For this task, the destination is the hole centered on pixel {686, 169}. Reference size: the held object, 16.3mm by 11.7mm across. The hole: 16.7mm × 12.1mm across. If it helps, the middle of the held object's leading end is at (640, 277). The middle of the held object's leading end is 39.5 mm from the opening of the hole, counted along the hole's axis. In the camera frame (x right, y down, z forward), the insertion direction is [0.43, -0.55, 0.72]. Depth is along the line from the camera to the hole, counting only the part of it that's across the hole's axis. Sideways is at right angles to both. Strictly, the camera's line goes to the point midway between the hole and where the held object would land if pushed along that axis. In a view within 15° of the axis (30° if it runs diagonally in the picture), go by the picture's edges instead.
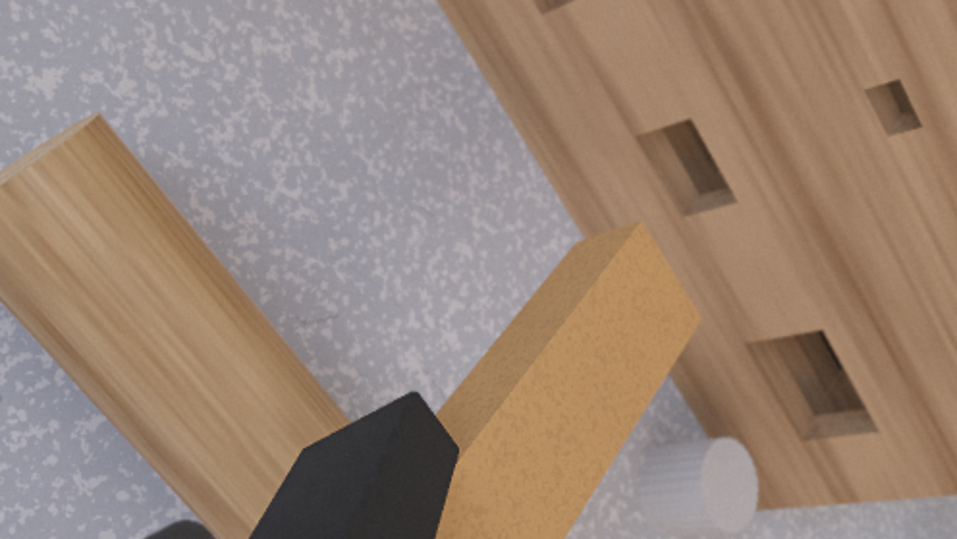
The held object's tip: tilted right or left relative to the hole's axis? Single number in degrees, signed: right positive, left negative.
-1
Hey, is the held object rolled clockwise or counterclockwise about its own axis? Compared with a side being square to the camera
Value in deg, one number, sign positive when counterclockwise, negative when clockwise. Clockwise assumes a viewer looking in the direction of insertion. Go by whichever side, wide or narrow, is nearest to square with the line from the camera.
-29
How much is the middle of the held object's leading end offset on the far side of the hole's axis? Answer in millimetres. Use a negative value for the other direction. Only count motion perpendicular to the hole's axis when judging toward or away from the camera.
-15
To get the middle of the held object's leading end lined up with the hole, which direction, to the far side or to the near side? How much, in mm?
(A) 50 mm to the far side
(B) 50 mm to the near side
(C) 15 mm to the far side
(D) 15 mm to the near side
C
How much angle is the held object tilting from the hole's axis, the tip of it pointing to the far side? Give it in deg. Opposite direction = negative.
3
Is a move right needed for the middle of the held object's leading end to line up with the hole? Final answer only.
No
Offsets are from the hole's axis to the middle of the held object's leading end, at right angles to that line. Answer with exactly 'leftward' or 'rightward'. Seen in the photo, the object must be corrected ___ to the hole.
leftward
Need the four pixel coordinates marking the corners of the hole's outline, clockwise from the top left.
(635, 136), (690, 118), (738, 202), (682, 217)
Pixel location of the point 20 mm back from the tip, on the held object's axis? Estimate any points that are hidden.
(575, 368)
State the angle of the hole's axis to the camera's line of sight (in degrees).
42
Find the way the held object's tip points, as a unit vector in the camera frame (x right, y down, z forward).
[0.38, -0.54, 0.75]
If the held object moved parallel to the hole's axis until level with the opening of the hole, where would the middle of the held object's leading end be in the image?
(752, 133)
